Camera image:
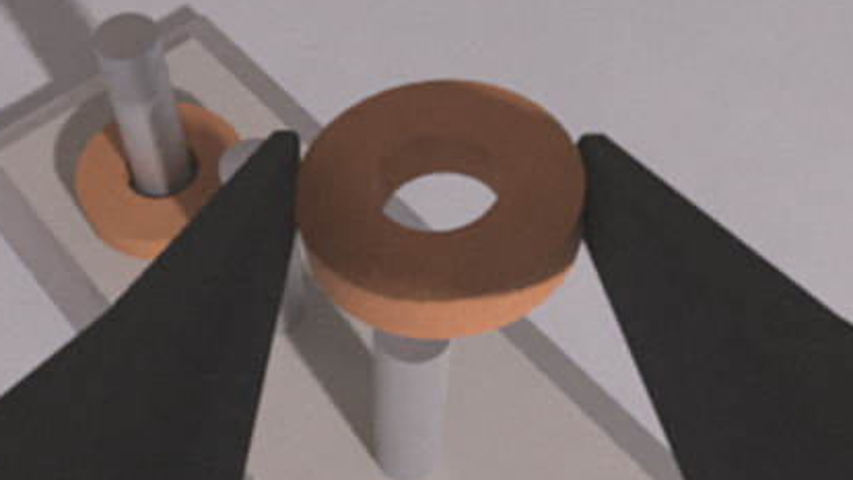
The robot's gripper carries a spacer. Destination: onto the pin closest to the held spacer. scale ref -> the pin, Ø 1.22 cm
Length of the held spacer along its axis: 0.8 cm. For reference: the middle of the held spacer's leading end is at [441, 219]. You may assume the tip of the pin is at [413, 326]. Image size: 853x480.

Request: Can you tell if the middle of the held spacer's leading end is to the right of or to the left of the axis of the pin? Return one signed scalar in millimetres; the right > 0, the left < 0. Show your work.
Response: Lower end at [441, 219], pin at [413, 326]
Gap along the axis ≈ 28.0 mm
Pushed straight on, it lands at [432, 320]
Its miss has a component of 19.0 px to the right
Scale that way ≈ 6.58 px/mm
Offset = 19.0 / 6.58 = 2.9 mm
Final answer: 2.9

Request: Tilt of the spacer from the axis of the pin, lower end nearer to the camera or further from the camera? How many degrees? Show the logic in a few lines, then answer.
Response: Lower end at [441, 219]
10 mm back along its center line: [435, 169]
If it were straight, that would be at [445, 176]
The difference has a component of 6.2 px further from the camera
At about 6.52 px/mm, that's 6.2 / 6.52 = 1.0 mm
Its top leans asin(1.0 / 10) = 6° that way, so its lower end points nearer to the camera
Final answer: Nearer, 6°

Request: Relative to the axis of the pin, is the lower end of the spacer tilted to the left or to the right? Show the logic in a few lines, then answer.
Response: Lower end at [441, 219]
10 mm back along its center line: [435, 169]
If it were straight, that would be at [445, 176]
The difference has a component of 10.5 px to the left
At about 8.02 px/mm, that's 10.5 / 8.02 = 1.3 mm
Its top leans asin(1.3 / 10) = 7° that way, so its lower end points to the right
Final answer: Right

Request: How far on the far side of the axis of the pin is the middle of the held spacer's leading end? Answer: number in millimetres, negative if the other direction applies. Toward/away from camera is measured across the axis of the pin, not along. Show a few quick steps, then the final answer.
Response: Lower end at [441, 219], pin at [413, 326]
Gap along the axis ≈ 28.0 mm
Pushed straight on, it lands at [432, 320]
Its miss has a component of 7.7 px further from the camera
Scale that way ≈ 5.94 px/mm
Offset = 7.7 / 5.94 = 1.3 mm
Final answer: 1.3

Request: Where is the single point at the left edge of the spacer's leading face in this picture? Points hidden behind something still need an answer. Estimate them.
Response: [304, 220]

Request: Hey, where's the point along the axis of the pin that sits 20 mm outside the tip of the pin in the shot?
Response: [417, 258]

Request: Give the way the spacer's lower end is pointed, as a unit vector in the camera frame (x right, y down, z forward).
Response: [0.11, 0.70, 0.71]
